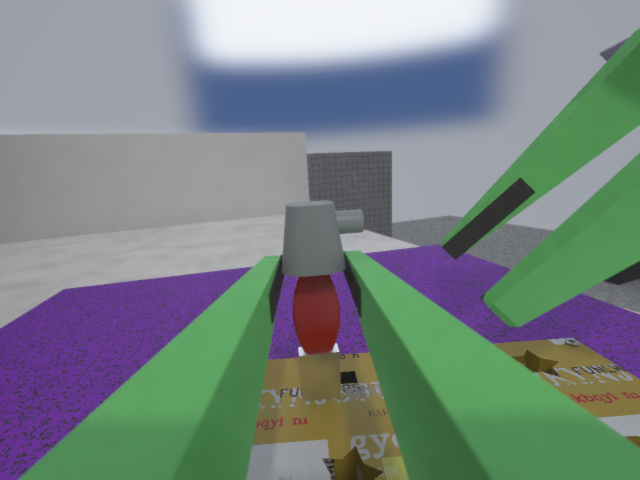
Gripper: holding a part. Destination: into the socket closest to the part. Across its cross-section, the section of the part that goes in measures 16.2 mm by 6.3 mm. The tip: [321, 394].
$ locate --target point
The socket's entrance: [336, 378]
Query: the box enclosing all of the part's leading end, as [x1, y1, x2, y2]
[302, 387, 340, 401]
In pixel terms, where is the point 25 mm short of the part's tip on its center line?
[317, 340]
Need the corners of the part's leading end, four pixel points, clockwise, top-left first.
[302, 391], [338, 387], [340, 397], [303, 401]
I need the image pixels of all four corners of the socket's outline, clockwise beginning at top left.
[316, 373], [355, 370], [357, 382], [317, 385]
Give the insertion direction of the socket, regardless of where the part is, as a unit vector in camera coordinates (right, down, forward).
[0.05, 0.97, 0.22]
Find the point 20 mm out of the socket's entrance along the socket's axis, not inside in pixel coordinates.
[334, 338]
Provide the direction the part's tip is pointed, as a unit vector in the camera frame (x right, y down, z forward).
[0.05, 0.97, 0.22]
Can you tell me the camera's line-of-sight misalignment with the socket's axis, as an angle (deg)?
53
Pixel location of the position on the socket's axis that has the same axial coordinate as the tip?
[336, 377]
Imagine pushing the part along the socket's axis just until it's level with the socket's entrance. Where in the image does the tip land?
[321, 395]
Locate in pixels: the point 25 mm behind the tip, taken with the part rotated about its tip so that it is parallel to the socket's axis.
[317, 340]
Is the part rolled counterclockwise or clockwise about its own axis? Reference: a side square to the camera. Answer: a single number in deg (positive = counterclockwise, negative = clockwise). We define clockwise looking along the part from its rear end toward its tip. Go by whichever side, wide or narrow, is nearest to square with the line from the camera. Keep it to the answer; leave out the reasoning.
3
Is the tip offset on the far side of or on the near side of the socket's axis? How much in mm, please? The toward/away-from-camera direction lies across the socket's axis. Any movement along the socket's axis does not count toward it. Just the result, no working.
10.2 mm to the near side
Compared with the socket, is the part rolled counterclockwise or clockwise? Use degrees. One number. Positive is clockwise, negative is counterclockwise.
-3
